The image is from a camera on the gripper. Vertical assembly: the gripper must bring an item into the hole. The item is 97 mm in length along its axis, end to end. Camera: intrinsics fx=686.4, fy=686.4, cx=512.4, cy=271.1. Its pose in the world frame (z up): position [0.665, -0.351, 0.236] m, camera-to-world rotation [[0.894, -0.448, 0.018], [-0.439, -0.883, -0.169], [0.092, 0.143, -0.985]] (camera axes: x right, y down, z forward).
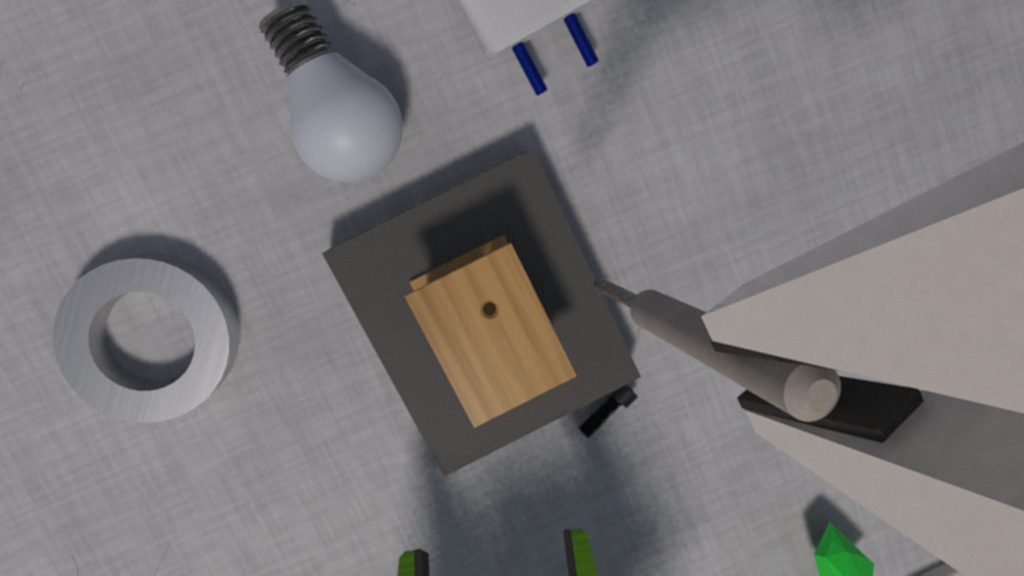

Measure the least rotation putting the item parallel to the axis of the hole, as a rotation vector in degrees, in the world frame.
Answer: [-2, -5, 0]

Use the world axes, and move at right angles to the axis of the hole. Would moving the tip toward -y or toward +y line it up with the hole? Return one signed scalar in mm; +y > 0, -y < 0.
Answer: 3

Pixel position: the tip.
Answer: (594, 281)

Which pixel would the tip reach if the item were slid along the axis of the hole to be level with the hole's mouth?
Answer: (584, 273)

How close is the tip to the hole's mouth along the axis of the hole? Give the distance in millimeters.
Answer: Unclear when looking along the axis: probably 4 to 24 mm. A look from the side would help.

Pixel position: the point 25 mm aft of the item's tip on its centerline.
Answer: (627, 298)

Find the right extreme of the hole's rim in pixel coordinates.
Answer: (496, 309)

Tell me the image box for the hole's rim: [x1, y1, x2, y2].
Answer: [482, 302, 496, 316]

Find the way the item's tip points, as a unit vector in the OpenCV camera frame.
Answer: [-0.19, -0.14, 0.97]

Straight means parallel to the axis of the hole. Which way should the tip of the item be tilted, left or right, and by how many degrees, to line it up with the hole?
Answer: Right, 6 degrees

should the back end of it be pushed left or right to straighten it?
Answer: left

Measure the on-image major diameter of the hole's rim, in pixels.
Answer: 14

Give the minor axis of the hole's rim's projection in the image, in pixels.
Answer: 14

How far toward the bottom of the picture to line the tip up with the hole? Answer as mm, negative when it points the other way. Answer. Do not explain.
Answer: 10

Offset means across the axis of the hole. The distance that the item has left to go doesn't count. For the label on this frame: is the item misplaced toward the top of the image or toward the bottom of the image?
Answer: Top

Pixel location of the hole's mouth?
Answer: (489, 309)

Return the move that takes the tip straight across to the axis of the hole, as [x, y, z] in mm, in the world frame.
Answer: [-28.9, 3.1, 0.0]

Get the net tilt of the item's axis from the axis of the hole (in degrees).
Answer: 6

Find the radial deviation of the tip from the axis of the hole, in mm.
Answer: 29
